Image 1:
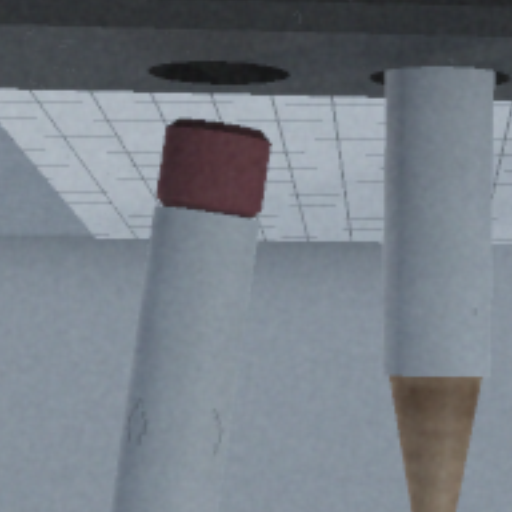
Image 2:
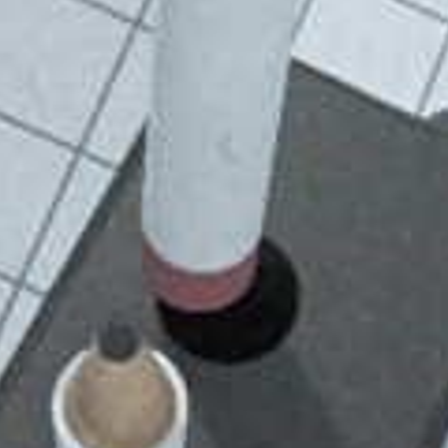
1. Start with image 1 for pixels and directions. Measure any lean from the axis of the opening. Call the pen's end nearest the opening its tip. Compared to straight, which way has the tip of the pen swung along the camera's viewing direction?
Toward the camera
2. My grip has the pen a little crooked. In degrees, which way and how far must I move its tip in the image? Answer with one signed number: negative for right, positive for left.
7.2°
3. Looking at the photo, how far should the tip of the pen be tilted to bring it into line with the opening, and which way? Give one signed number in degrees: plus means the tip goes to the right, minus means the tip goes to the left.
-7.2°
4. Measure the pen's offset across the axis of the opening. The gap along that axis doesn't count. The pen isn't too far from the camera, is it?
Yes, it is.
